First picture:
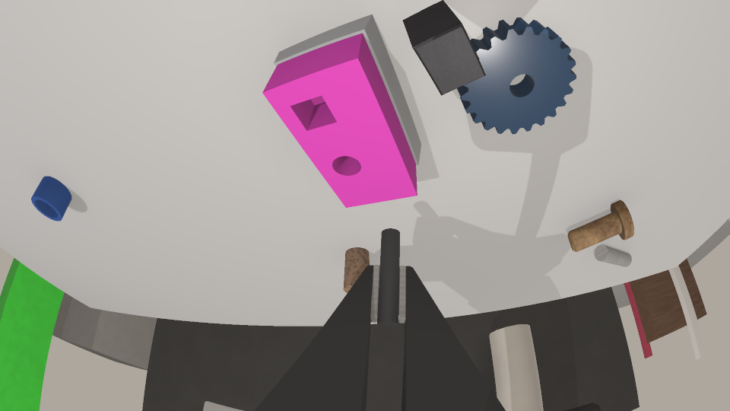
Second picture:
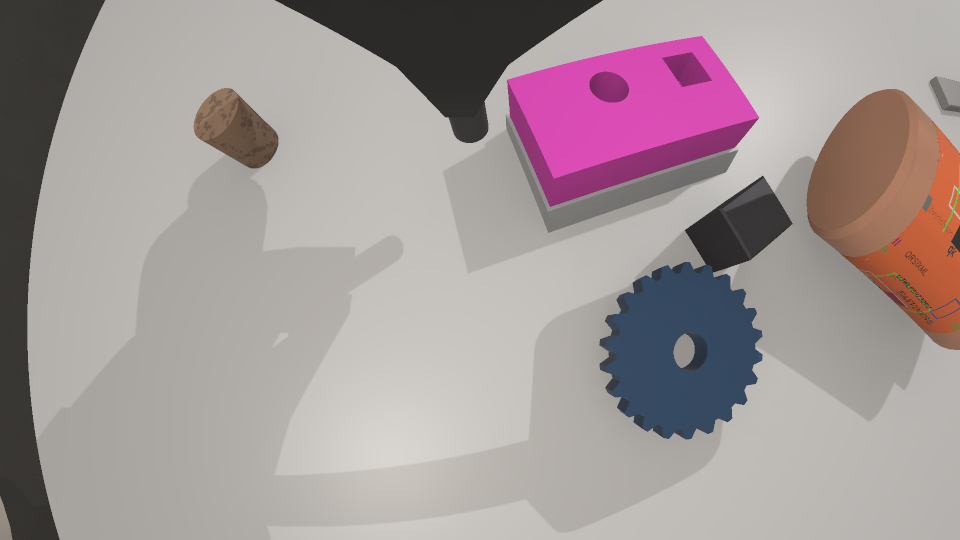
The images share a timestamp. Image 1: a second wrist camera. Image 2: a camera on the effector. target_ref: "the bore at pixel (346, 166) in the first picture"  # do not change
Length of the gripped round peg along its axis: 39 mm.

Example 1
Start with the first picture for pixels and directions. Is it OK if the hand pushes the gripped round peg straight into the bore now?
No. Shift the gripped round peg 18.5 mm to the left and 32.5 mm nearer to the camera. Then guide it straight in.
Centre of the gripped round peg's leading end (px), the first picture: (390, 233)
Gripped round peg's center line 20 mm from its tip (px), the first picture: (389, 277)
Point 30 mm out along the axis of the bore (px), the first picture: (336, 242)
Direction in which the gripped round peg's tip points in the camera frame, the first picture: [0.06, -0.82, 0.57]
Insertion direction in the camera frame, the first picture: [0.06, -0.82, 0.57]
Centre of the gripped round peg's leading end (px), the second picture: (470, 127)
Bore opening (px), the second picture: (609, 86)
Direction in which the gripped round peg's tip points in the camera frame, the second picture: [0.11, 0.23, 0.97]
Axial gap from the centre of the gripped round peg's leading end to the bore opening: 6.8 mm
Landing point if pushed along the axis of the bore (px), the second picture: (474, 143)
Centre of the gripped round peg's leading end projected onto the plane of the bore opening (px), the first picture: (391, 219)
